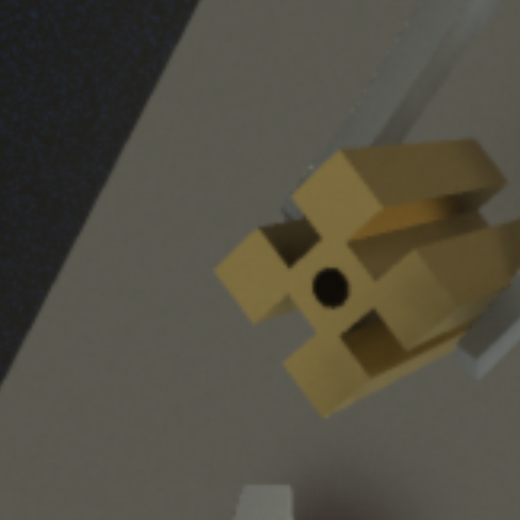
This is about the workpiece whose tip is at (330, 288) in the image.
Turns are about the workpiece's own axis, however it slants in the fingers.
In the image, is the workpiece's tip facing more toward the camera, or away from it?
toward
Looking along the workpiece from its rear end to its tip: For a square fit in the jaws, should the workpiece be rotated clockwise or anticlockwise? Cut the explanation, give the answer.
clockwise
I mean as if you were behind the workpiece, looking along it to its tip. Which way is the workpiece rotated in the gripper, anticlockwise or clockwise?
anticlockwise
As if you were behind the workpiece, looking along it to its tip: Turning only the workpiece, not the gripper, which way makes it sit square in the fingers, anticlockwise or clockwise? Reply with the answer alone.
clockwise
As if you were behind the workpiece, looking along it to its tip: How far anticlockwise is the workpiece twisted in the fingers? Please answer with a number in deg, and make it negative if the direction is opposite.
+17
